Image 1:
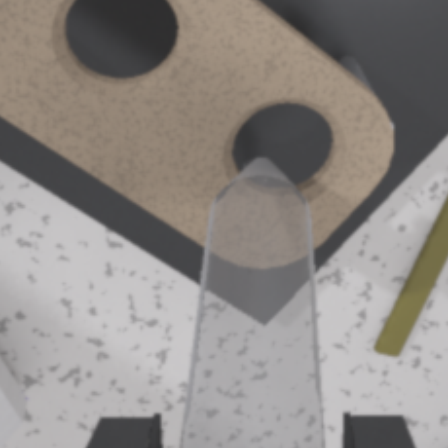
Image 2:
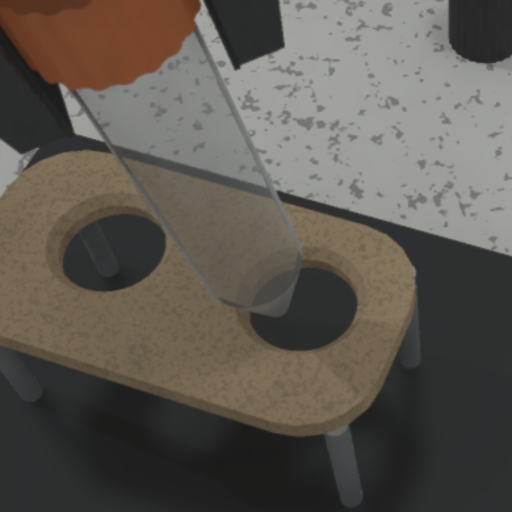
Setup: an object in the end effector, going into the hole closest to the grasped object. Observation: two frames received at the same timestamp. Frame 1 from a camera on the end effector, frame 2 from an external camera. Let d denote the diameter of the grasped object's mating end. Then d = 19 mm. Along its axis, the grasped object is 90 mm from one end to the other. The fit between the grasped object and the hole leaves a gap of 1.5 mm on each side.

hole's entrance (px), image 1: (285, 154)
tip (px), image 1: (261, 167)
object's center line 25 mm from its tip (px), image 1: (259, 246)
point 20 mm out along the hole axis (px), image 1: (301, 209)
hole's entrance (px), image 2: (301, 298)
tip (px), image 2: (276, 306)
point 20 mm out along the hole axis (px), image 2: (287, 237)
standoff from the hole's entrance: 2.1 mm
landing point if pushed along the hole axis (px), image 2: (278, 312)
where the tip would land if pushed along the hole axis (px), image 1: (260, 162)

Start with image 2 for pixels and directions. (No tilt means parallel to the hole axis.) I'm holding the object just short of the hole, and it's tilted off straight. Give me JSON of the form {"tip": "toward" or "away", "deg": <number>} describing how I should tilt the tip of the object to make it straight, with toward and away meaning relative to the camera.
{"tip": "toward", "deg": 3}

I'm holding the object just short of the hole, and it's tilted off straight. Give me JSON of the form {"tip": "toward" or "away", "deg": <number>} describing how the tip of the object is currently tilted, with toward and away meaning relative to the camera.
{"tip": "away", "deg": 3}

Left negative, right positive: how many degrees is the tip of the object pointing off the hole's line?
8°

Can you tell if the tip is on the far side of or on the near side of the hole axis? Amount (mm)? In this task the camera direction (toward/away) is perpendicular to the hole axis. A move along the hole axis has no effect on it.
1.9 mm to the near side
